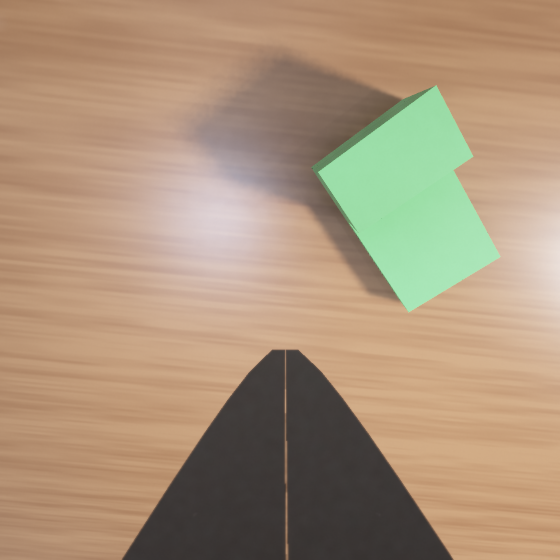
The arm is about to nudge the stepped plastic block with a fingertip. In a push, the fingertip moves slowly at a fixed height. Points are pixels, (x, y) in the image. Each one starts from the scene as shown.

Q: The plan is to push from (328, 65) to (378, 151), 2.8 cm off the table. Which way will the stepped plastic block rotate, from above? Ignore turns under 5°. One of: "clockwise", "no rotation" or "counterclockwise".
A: no rotation

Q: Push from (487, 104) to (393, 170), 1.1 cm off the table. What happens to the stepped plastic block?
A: It slides, and turns counterclockwise by about 30° (seen from above).

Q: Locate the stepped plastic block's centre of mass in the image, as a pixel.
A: (398, 194)

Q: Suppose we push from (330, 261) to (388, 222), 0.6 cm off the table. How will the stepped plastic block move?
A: It slides, and turns counterclockwise by about 20° (seen from above).

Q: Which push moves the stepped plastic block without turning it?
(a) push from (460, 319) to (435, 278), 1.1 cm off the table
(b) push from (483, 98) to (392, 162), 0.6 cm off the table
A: (a)

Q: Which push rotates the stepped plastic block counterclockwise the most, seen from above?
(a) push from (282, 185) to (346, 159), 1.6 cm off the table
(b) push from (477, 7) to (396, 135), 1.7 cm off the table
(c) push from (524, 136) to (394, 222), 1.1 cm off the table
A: (b)

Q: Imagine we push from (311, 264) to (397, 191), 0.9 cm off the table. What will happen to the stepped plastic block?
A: It slides along with almost no turn.

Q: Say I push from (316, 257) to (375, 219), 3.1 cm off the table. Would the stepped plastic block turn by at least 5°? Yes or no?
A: No
